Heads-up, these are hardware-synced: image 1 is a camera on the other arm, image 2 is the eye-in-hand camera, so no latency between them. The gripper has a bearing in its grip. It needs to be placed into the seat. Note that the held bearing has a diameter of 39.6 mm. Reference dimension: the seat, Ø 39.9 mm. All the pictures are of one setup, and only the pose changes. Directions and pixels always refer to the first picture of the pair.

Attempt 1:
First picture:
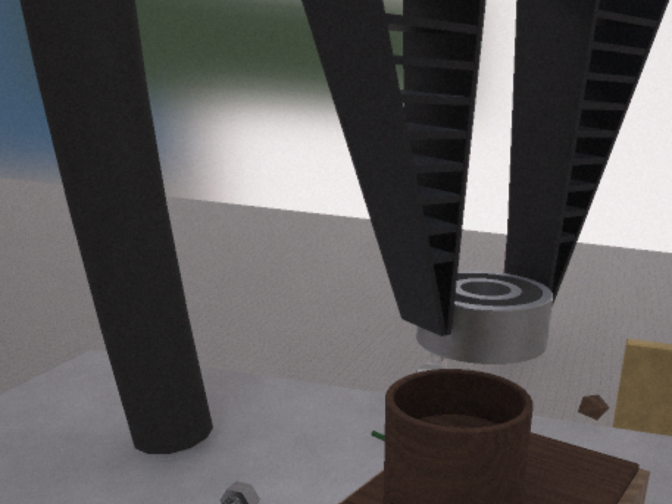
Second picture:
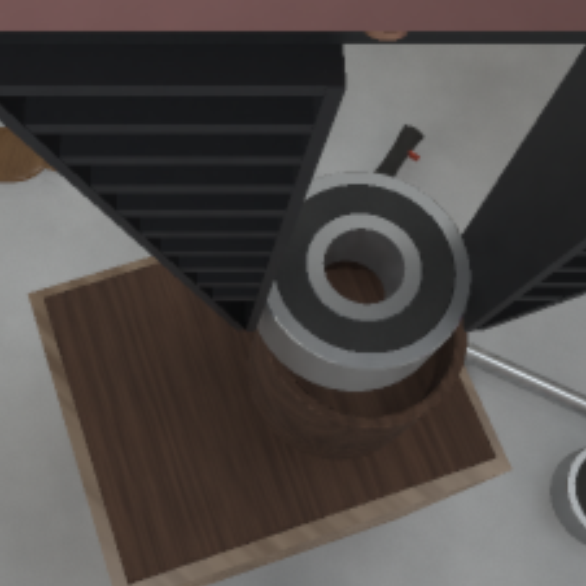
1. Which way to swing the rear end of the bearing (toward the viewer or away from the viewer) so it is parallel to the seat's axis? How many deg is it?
0°

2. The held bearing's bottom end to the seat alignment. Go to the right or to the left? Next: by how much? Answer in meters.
0.005 m left

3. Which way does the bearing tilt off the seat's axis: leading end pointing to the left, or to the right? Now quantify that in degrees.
0°

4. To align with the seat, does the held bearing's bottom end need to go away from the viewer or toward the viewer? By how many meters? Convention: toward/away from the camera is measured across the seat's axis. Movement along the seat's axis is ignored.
0.004 m toward

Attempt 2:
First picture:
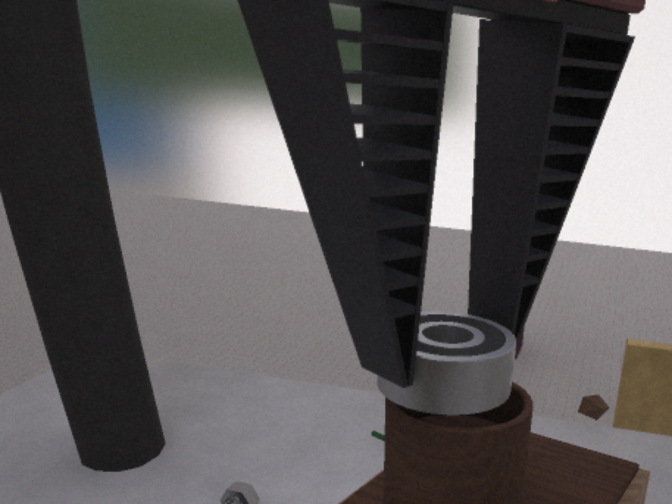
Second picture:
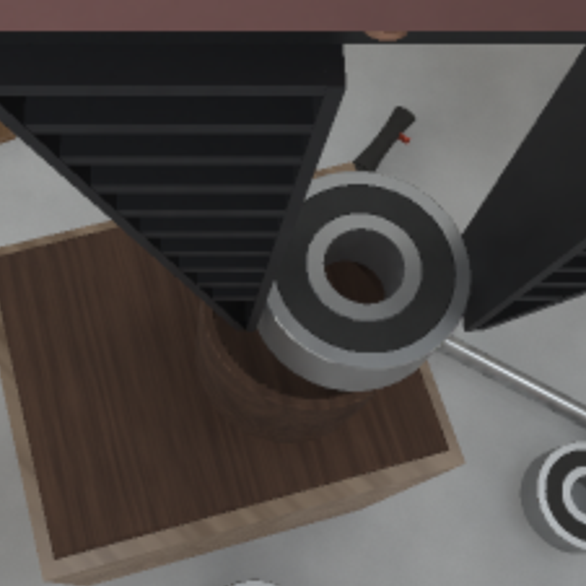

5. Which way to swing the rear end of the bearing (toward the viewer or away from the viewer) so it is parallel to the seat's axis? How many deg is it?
1° away

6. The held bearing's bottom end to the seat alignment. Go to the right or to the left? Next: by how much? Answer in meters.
0.005 m right

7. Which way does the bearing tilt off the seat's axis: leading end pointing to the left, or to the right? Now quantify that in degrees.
1° left

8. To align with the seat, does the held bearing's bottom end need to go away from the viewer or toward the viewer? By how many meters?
0.005 m away

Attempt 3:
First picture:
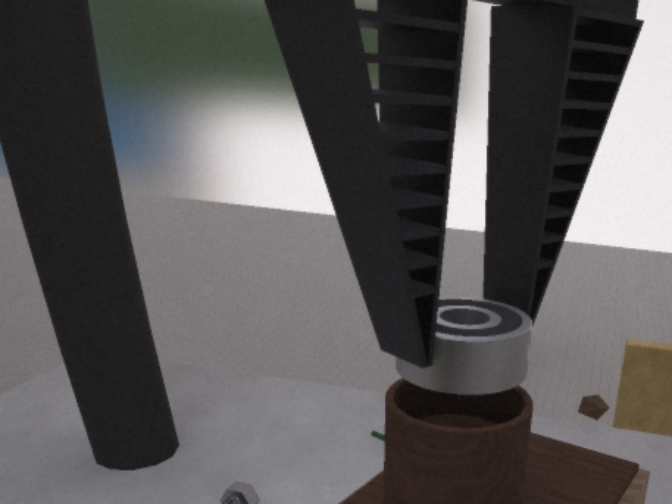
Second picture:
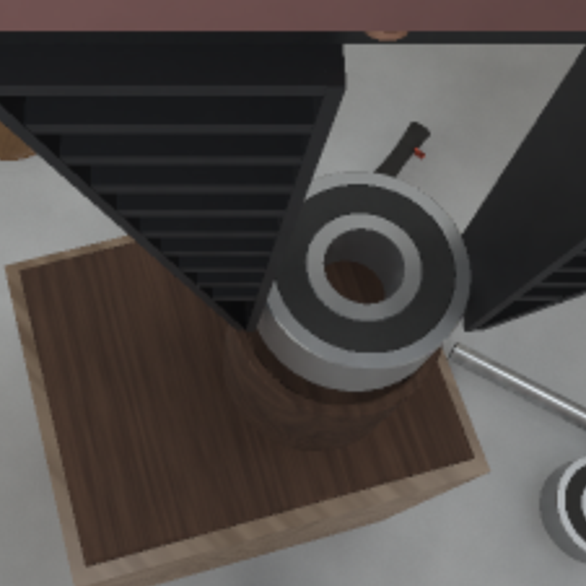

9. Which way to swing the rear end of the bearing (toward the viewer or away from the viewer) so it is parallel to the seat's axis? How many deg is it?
0°

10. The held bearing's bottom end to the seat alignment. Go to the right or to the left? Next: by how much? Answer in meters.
0.000 m

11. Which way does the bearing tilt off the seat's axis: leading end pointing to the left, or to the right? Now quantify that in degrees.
0°

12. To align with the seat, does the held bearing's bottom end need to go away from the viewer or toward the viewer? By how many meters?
0.000 m

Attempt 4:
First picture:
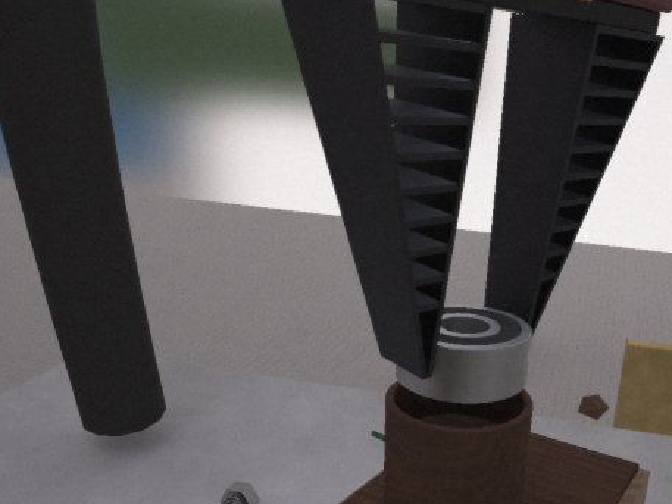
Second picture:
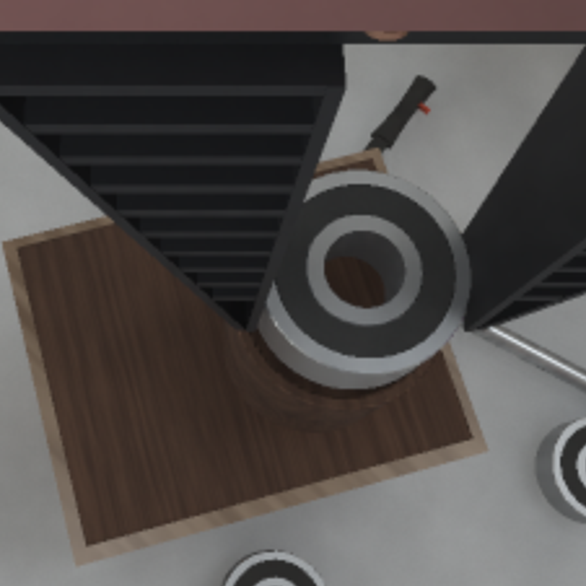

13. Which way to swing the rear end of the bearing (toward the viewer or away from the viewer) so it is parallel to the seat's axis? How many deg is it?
0°

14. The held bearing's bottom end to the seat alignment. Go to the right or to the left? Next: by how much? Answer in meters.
0.000 m

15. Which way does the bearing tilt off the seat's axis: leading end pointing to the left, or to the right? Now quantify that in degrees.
0°

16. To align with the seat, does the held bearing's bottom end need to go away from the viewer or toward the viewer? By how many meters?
0.000 m

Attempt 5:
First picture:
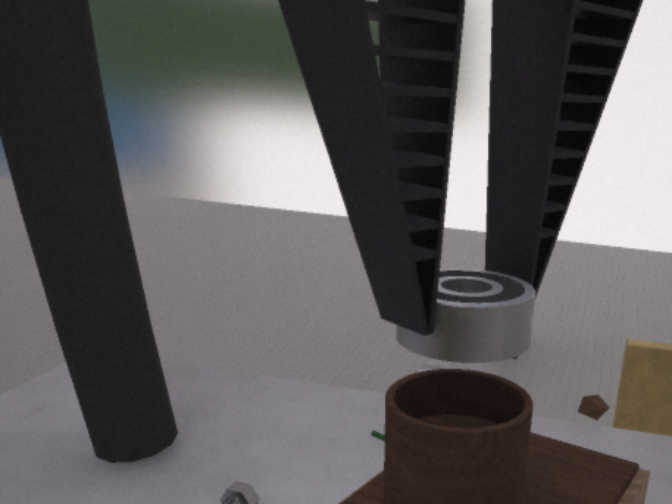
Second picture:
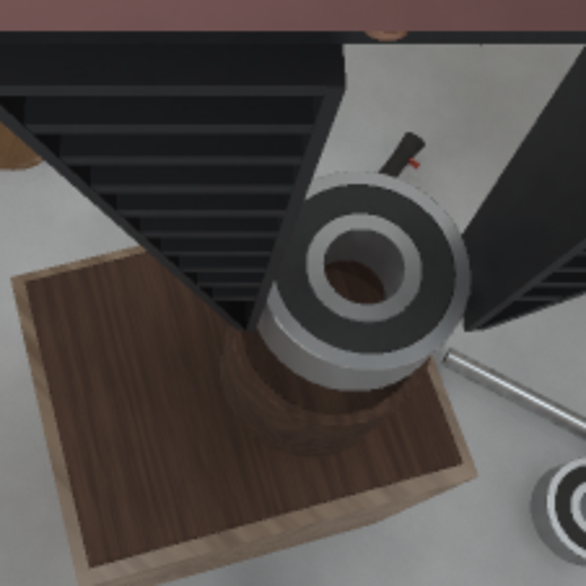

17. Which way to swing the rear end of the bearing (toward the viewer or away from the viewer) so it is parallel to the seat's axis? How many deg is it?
0°

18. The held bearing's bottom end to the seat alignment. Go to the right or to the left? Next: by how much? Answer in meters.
0.000 m

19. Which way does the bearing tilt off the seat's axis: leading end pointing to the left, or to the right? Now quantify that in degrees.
0°

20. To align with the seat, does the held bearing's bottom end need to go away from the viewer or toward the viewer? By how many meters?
0.000 m
